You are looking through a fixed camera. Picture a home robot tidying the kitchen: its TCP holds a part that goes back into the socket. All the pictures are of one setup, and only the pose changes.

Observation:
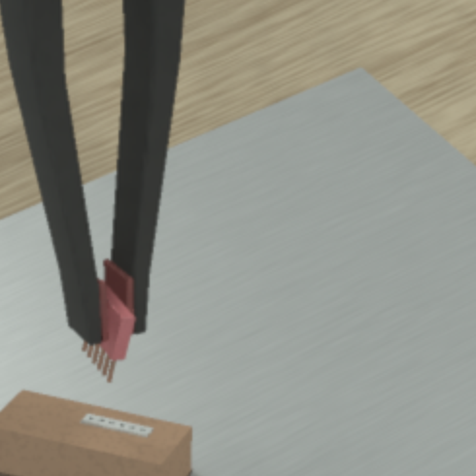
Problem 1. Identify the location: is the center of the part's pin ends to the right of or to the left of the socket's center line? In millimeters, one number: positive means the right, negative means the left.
-6
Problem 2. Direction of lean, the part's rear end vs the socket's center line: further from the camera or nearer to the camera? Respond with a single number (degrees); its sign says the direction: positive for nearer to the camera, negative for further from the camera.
+2.4

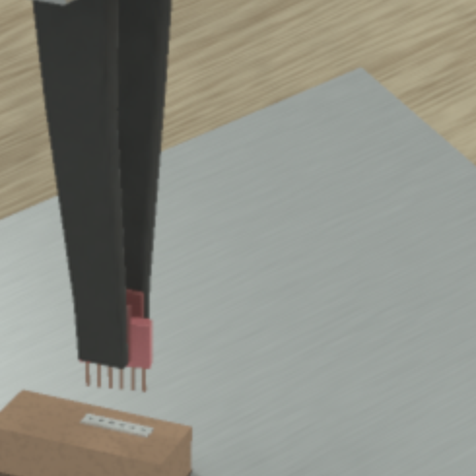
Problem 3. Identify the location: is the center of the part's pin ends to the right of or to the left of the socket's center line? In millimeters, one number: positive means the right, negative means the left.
0
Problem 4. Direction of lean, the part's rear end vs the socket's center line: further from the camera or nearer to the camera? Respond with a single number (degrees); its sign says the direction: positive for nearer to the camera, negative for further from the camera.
0.0

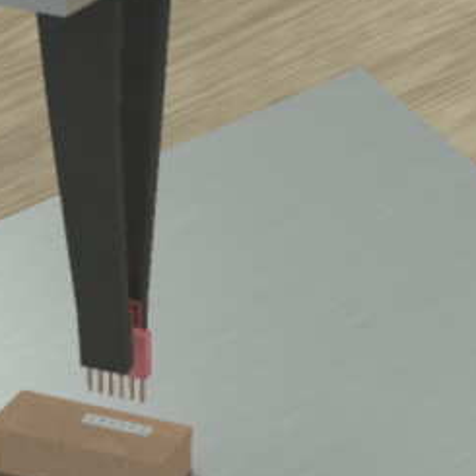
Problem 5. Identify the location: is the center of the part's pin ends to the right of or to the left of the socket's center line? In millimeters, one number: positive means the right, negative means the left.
0
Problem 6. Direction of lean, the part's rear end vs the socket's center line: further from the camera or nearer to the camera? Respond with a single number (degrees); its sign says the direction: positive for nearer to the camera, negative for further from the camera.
0.0

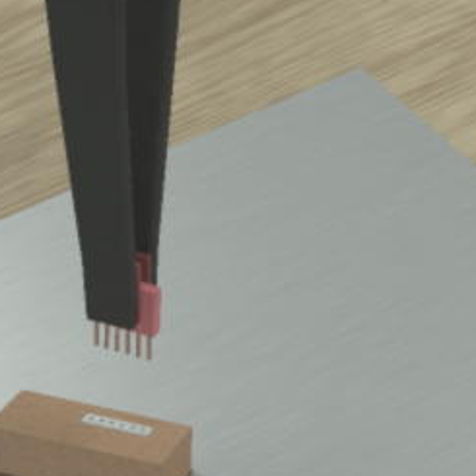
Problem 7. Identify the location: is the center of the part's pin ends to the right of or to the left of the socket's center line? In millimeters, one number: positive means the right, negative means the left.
+2
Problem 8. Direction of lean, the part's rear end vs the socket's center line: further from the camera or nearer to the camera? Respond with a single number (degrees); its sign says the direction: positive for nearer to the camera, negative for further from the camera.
+1.0

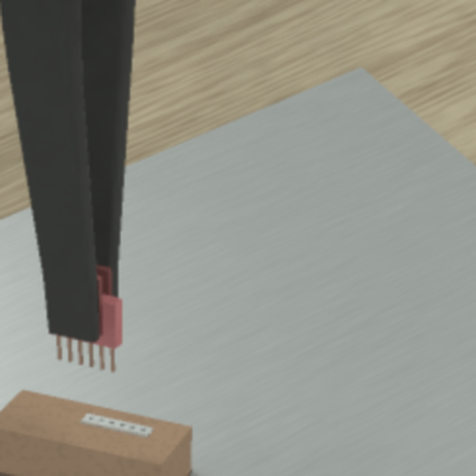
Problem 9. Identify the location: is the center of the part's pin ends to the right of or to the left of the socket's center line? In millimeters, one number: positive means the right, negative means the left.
-9
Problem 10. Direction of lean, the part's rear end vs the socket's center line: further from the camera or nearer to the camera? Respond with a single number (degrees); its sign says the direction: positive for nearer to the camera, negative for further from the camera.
+0.2

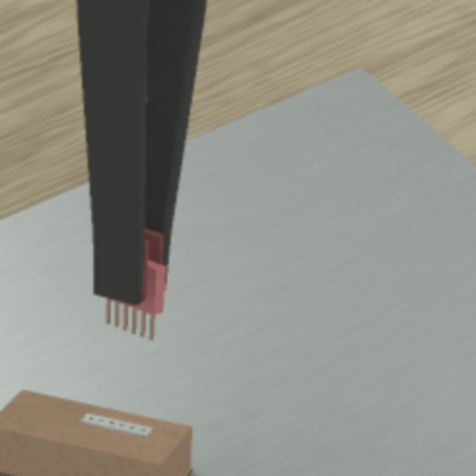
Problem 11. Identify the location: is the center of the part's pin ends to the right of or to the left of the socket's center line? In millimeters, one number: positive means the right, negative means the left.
+4
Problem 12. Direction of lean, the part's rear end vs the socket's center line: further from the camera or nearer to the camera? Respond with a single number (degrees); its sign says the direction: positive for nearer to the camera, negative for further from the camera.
-5.6

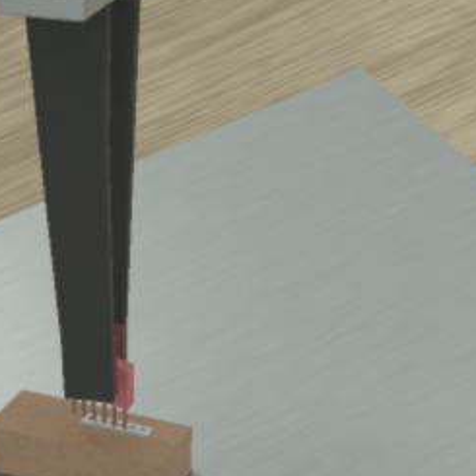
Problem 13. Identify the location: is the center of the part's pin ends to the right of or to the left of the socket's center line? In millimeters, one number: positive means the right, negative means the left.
-5
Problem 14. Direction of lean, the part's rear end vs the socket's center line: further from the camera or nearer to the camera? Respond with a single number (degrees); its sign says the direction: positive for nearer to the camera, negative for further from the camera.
+6.5

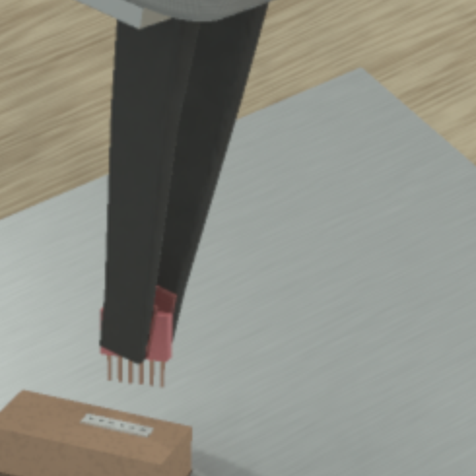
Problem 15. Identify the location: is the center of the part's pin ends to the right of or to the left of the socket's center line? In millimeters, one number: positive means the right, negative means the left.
+6
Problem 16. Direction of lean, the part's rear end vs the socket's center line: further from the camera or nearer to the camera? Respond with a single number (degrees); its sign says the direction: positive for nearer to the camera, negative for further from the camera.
-11.1
